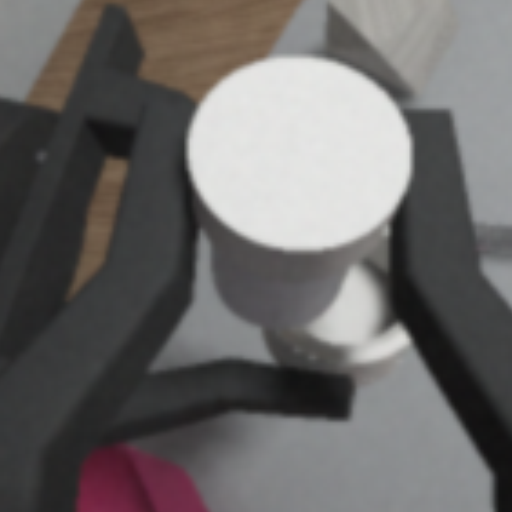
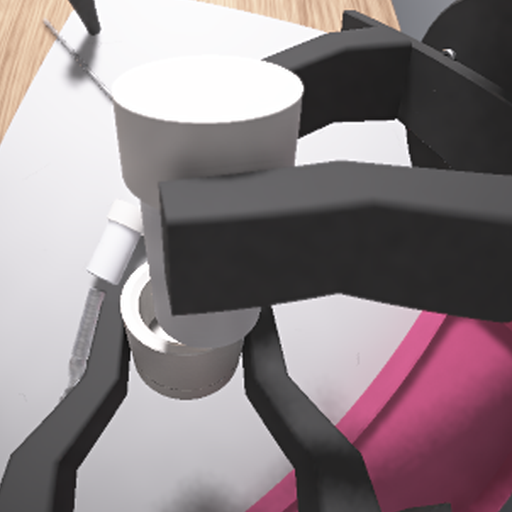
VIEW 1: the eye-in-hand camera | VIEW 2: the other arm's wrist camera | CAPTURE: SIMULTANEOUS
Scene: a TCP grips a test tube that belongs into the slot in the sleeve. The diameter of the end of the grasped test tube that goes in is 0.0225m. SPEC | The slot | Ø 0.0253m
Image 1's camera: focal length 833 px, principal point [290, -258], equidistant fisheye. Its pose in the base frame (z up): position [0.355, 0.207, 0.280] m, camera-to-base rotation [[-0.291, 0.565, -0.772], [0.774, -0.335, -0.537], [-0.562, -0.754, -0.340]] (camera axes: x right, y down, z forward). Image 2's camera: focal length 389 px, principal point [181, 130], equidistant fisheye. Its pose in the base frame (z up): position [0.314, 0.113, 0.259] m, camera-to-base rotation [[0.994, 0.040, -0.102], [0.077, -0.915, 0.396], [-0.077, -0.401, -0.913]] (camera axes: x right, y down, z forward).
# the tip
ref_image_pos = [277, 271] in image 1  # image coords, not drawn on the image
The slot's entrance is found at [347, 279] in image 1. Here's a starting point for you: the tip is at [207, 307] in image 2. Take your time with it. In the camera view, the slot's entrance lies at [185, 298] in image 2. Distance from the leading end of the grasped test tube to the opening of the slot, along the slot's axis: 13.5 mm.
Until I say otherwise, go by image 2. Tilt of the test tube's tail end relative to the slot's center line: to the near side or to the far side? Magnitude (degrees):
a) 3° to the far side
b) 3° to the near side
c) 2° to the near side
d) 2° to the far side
a

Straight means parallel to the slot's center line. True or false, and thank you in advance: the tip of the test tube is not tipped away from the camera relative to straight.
True

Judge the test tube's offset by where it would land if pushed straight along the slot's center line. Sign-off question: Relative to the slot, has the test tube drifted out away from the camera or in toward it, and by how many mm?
In toward the camera, 12.0 mm

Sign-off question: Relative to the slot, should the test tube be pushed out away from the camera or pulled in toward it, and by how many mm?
Out away from the camera, 12.0 mm
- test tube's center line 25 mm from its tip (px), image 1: [287, 221]
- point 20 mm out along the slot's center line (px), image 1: [355, 246]
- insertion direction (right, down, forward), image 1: [-0.01, 0.81, 0.59]
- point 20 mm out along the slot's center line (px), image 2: [184, 247]
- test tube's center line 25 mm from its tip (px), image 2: [207, 220]
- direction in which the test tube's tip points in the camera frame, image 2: [0.04, 0.89, 0.45]
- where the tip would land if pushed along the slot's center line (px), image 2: [205, 337]
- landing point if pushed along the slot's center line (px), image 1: [278, 291]

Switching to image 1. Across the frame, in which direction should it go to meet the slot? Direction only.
right
